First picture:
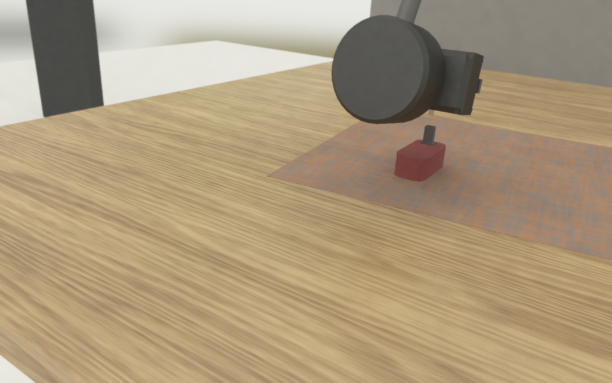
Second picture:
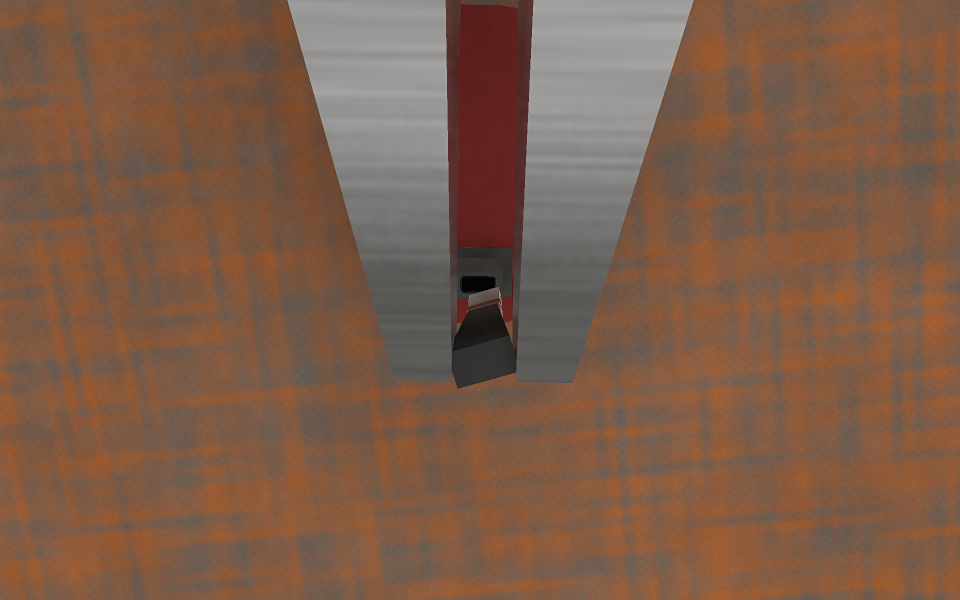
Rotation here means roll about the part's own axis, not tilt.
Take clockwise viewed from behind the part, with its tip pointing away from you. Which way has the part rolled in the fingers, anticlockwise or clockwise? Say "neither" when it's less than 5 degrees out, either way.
Anticlockwise
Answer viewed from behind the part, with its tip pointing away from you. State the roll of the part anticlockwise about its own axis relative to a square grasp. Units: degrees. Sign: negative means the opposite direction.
17
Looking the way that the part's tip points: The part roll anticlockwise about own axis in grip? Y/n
Yes
